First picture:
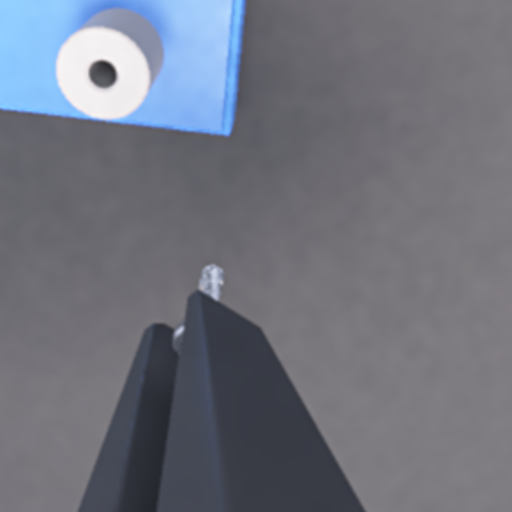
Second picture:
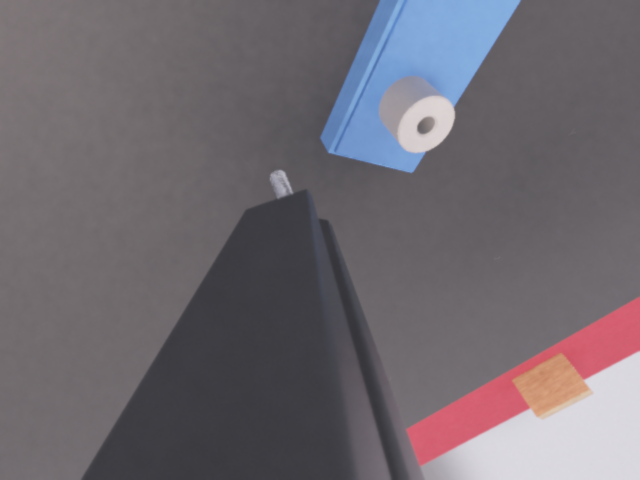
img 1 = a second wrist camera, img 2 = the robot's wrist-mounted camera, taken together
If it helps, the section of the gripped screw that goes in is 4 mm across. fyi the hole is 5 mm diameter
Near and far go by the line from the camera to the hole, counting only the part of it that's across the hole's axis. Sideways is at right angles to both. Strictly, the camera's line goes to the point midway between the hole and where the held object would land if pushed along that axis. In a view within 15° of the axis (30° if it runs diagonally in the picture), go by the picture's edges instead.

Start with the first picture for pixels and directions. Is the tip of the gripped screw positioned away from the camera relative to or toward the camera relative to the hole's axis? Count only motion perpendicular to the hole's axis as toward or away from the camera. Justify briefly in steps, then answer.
The first picture: tip at (213, 274), hole at (101, 75)
The second picture: tip at (277, 176), hole at (426, 126)
Let g be the gap along the axis, d the offset away from the first picture's camera, and s the offset to the right in the first picture
s ≈ 31.0 mm
In the first picture it looks 14.5 mm out along the axis: 0.41 g + 0.87 d - 0.28 s = 14.5
In the second picture it looks -16.5 mm out along the axis: 0.66 g - 0.75 d + 0.02 s = -16.5
Solving: g = 2.8 mm, d = 25.3 mm
=> Away
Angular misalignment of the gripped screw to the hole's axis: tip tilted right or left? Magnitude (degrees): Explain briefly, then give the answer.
Tip at (213, 274)
10 mm back along its center line: (205, 307)
If it were straight, that would be at (205, 307)
The difference has a component of 0.0 px right
At about 5.94 px/mm, that's 0.0 / 5.94 = 0.0 mm
Its tail end leans asin(0.0 / 10) = 0° that way
=> 0 degrees
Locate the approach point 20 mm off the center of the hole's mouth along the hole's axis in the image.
(63, 121)
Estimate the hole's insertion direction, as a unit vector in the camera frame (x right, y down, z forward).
[0.13, -0.46, 0.88]
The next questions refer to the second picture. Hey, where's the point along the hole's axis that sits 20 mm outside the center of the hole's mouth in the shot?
(469, 169)
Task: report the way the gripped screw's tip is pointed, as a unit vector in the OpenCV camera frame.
[-0.27, -0.68, 0.68]
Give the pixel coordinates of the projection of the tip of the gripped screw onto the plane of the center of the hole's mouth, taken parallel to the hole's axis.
(275, 170)
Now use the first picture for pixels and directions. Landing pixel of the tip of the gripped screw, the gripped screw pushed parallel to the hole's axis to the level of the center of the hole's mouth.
(215, 266)
